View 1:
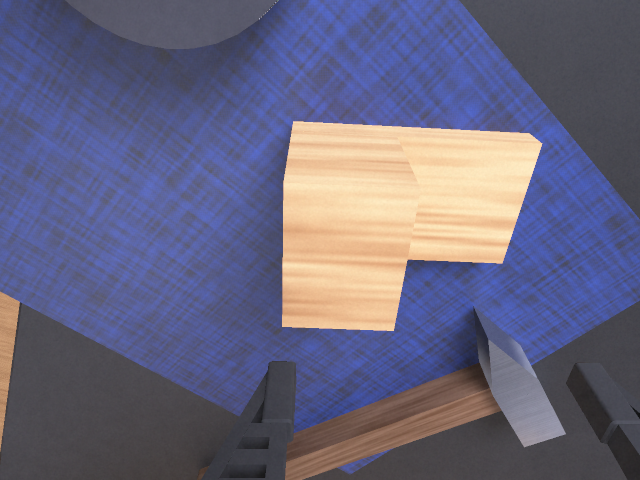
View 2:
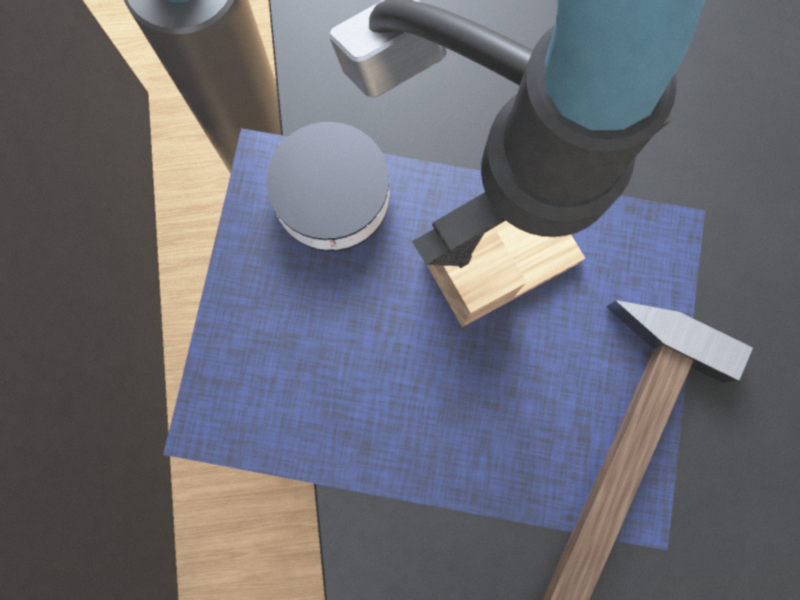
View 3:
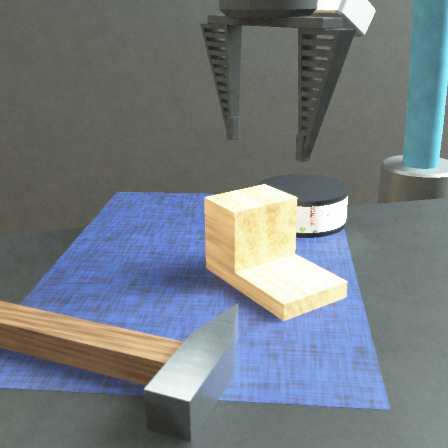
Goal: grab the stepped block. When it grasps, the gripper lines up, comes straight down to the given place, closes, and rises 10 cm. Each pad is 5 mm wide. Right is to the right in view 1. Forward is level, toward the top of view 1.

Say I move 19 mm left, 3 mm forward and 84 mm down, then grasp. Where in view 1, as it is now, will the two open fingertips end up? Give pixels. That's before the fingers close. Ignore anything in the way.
(258, 207) and (427, 209)

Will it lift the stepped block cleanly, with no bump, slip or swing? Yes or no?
Yes
